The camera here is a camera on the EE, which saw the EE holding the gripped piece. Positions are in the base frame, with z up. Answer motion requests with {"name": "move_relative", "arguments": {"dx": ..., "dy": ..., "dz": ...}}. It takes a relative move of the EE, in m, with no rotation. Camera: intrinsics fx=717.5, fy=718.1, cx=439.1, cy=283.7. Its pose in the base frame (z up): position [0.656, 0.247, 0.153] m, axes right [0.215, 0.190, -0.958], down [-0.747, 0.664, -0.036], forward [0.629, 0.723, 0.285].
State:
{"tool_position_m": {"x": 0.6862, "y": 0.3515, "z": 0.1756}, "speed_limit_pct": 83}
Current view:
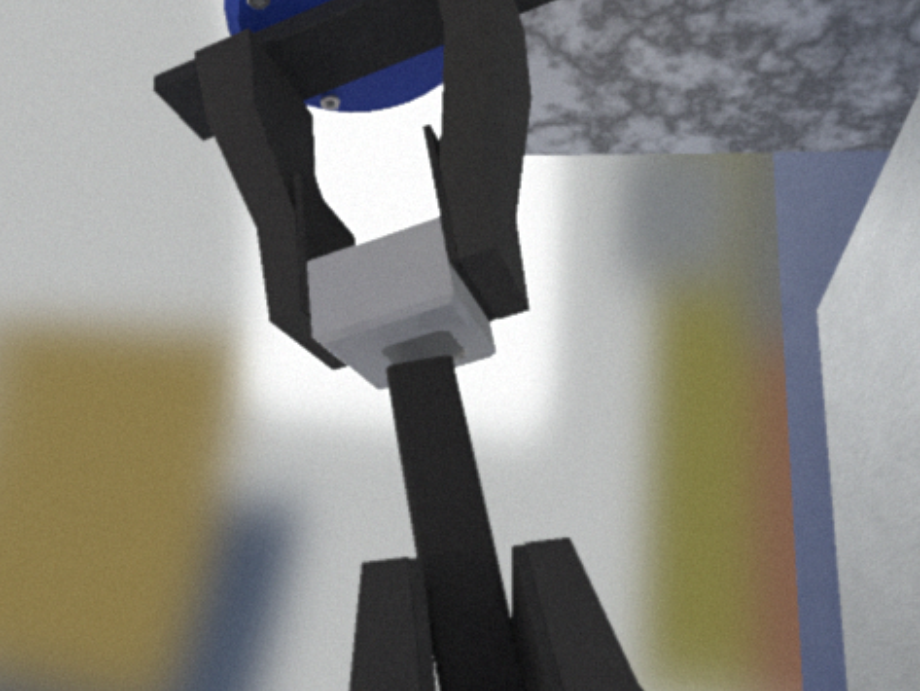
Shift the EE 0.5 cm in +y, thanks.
{"name": "move_relative", "arguments": {"dx": 0.0000, "dy": 0.0050, "dz": 0.0000}}
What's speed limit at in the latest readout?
83%
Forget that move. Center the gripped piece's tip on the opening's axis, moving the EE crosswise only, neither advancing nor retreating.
{"name": "move_relative", "arguments": {"dx": 0.0012, "dy": 0.0042, "dz": -0.0006}}
